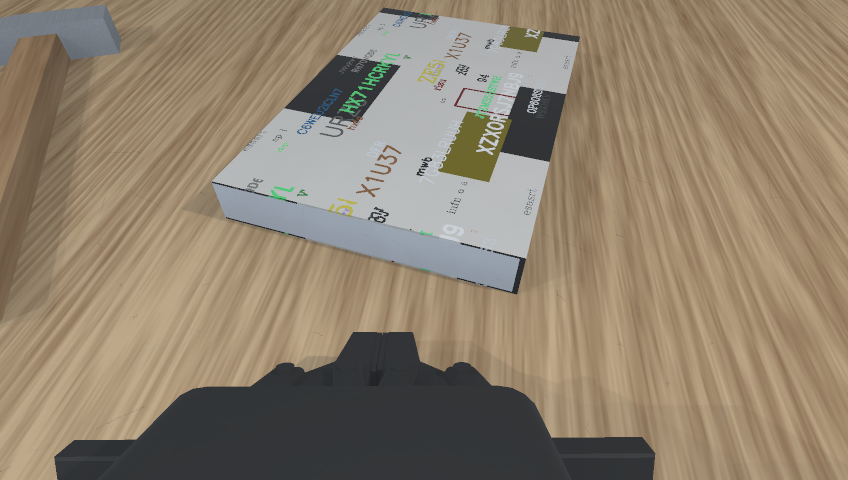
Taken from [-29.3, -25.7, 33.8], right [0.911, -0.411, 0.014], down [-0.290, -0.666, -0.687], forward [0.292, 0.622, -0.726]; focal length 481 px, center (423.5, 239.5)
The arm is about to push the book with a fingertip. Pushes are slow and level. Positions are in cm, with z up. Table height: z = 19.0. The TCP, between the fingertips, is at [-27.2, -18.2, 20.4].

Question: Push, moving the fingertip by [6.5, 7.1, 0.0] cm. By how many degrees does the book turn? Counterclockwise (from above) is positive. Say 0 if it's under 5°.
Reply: 11

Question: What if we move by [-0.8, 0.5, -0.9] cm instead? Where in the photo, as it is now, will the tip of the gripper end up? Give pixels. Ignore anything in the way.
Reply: [356, 366]
